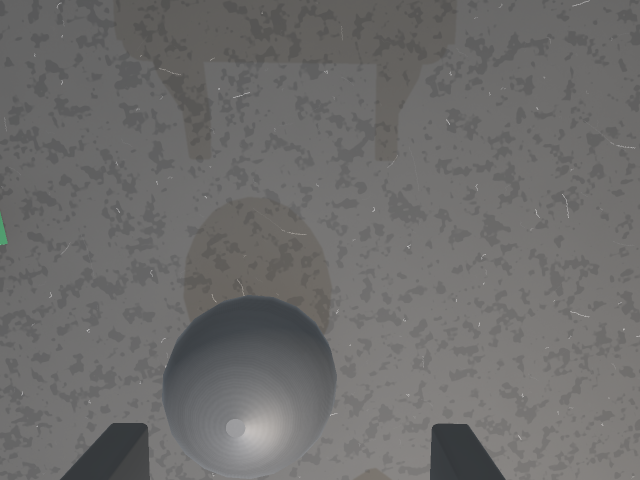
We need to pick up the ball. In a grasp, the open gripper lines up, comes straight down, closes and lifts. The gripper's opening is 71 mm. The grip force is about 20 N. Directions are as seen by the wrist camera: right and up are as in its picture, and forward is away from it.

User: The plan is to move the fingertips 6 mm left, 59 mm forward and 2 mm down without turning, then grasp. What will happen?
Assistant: A finger hits the ball on the way in.

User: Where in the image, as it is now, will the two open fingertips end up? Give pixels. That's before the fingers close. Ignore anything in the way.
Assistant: [198, 381] and [375, 382]

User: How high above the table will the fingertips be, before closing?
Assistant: 47 mm
